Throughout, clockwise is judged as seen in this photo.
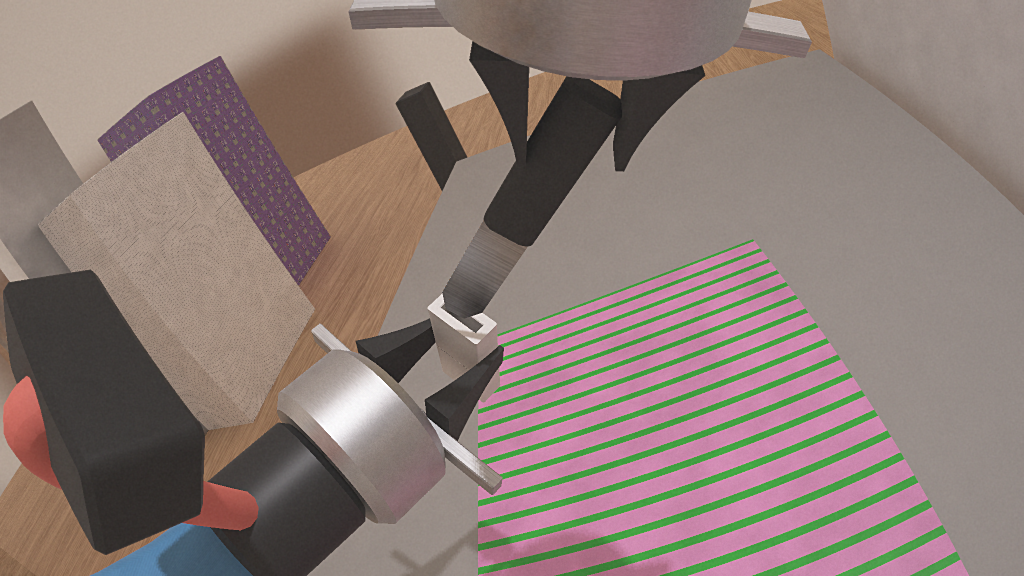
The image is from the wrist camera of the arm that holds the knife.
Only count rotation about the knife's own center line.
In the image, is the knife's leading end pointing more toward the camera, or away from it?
Away

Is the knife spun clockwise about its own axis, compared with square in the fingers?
Yes

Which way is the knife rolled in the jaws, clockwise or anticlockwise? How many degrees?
12 degrees clockwise
